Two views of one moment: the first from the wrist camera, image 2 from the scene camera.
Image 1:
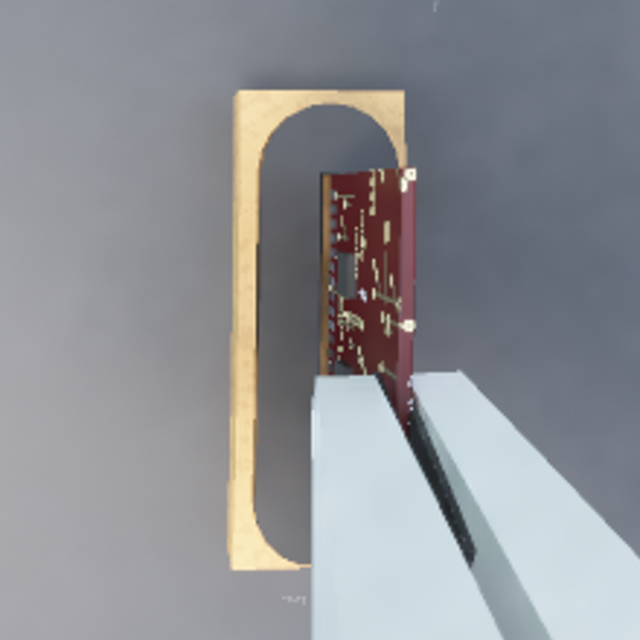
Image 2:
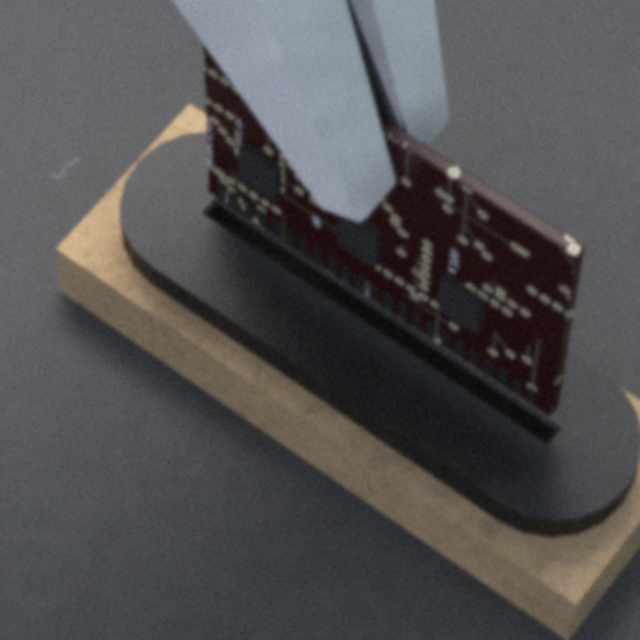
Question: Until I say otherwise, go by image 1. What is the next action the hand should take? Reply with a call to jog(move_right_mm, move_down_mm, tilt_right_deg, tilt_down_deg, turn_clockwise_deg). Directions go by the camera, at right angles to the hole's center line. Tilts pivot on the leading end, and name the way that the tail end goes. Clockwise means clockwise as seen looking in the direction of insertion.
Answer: jog(0.1, -0.1, 0, -1, 0)
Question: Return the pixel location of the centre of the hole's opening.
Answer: (327, 342)
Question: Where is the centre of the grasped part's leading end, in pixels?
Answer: (333, 348)
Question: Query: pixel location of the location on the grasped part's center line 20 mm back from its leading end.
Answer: (366, 375)
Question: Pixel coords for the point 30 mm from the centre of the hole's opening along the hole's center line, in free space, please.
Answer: (376, 381)
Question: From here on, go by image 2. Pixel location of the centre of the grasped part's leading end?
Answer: (380, 298)
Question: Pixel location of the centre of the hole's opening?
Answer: (378, 318)
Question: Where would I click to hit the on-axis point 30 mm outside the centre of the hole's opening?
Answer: (389, 187)
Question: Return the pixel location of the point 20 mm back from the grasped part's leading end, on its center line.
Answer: (385, 210)
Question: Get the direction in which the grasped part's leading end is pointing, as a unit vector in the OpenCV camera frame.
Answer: [-0.03, 0.54, 0.84]
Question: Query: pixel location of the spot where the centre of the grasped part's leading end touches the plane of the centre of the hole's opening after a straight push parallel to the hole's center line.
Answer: (378, 317)
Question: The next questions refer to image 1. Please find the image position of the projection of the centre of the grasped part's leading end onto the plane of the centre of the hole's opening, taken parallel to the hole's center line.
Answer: (327, 343)
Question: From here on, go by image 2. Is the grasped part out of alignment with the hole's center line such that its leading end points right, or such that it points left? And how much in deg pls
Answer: 1° right
